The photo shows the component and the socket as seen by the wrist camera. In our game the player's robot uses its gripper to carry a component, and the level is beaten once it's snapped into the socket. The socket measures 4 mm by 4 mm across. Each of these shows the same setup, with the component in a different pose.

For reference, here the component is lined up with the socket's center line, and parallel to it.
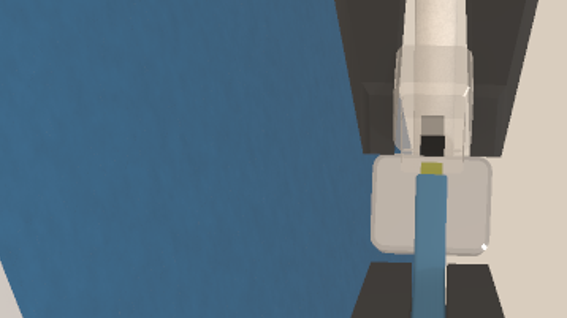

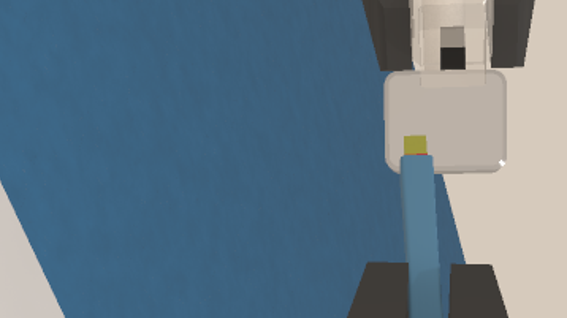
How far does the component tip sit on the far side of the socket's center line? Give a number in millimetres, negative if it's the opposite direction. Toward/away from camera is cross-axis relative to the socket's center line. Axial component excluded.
7.9
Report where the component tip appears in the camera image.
(414,143)
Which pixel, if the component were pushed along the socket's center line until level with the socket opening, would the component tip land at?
(414,100)
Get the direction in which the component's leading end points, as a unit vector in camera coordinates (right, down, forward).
[-0.04, -0.80, 0.60]
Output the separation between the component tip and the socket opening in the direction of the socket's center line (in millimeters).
12.0

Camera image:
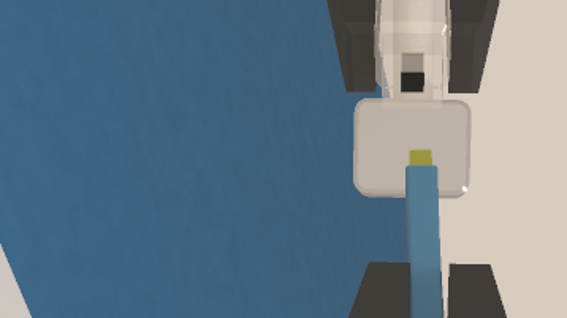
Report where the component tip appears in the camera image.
(420,158)
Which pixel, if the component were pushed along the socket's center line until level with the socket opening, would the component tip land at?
(420,82)
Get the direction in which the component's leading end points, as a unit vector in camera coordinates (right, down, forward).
[-0.02, -0.73, 0.68]
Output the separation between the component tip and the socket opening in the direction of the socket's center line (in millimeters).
23.1

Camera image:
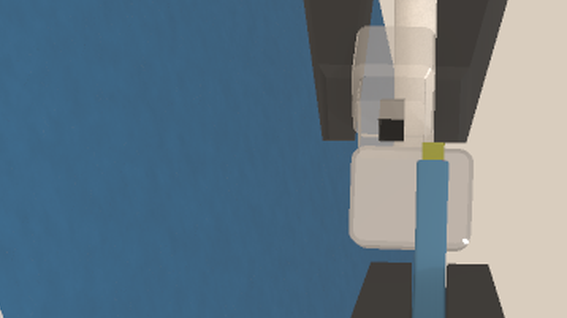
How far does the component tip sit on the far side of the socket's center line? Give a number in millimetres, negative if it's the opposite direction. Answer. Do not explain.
1.9
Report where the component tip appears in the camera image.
(433,150)
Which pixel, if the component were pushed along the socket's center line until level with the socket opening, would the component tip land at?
(433,142)
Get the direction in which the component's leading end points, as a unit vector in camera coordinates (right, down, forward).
[0.03, -0.77, 0.64]
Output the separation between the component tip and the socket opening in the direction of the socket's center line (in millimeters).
2.3

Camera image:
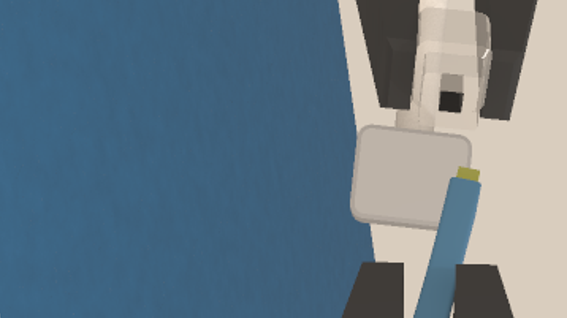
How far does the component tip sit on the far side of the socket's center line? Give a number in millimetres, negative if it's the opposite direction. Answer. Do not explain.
0.5
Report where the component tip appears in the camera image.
(468,176)
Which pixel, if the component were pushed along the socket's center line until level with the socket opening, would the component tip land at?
(466,104)
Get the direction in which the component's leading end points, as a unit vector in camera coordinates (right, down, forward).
[0.17, -0.64, 0.75]
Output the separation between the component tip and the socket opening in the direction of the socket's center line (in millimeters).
23.3

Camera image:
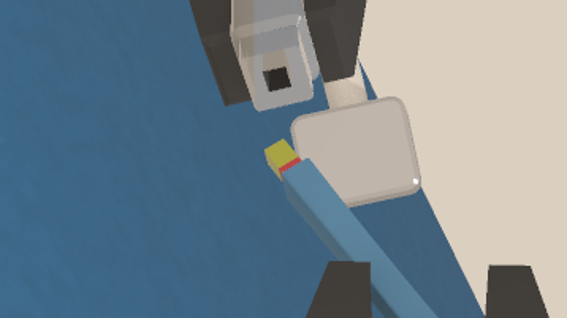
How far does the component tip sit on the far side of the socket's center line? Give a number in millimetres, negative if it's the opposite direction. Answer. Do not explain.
-4.3
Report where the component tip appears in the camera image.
(275,150)
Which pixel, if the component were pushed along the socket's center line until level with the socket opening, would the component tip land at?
(270,57)
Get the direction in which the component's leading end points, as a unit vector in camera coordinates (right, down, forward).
[-0.58, -0.72, 0.37]
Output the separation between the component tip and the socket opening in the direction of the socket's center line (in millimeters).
29.3

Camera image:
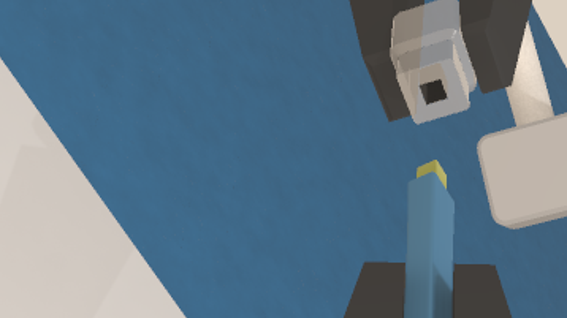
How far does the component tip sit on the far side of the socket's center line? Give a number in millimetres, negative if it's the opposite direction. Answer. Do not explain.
0.0
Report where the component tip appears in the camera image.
(431,171)
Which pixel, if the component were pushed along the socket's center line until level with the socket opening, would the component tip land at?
(433,92)
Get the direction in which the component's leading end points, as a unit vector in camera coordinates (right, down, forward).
[0.02, -0.67, 0.74]
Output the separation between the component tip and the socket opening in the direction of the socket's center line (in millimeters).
26.7
